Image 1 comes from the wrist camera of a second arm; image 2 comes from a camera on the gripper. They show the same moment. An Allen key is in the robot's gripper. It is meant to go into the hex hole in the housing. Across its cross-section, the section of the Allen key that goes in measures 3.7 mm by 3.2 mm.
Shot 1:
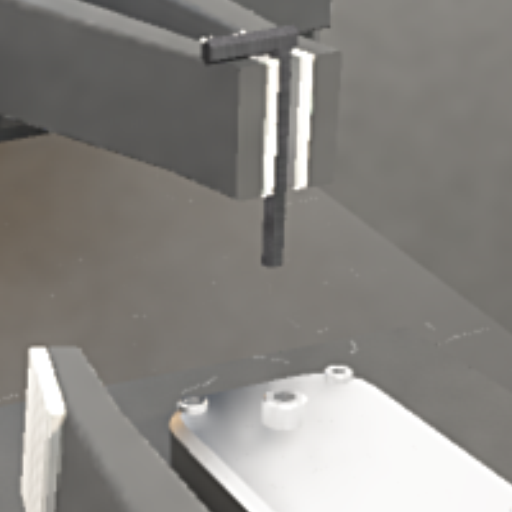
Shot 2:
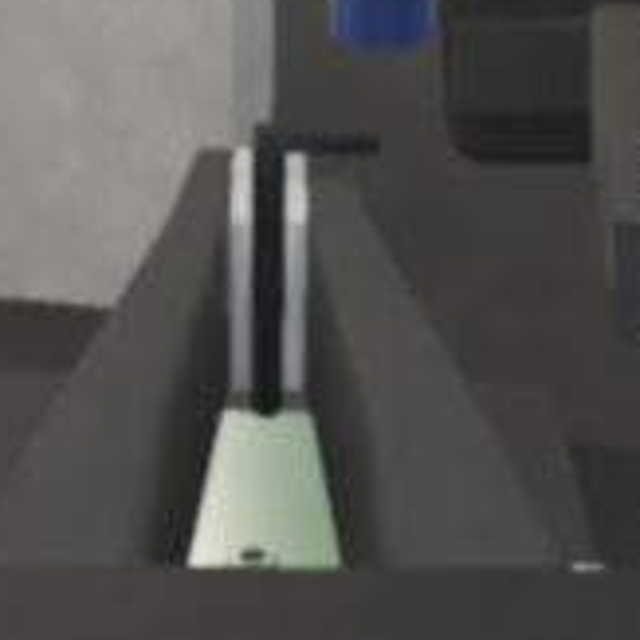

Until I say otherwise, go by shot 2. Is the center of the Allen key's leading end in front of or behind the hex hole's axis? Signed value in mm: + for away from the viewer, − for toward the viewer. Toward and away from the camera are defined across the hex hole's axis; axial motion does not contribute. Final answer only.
-3
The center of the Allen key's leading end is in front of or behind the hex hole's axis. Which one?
in front
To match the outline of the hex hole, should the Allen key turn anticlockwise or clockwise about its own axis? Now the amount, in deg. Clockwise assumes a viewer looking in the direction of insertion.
Unclear from this view: somewhere between 32 degrees clockwise and 8 degrees anticlockwise. I'd look again from closer, or from another side.
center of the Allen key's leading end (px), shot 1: (272, 264)
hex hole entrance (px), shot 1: (284, 396)
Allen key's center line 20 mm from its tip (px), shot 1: (277, 137)
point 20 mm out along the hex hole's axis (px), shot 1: (290, 280)
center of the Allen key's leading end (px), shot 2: (266, 413)
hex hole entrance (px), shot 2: (252, 555)
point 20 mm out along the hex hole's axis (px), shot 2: (253, 417)
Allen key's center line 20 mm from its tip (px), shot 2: (268, 257)
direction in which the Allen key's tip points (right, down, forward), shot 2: [-0.01, 0.90, 0.43]
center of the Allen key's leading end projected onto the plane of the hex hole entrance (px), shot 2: (265, 568)
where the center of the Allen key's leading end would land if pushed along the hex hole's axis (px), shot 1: (266, 392)
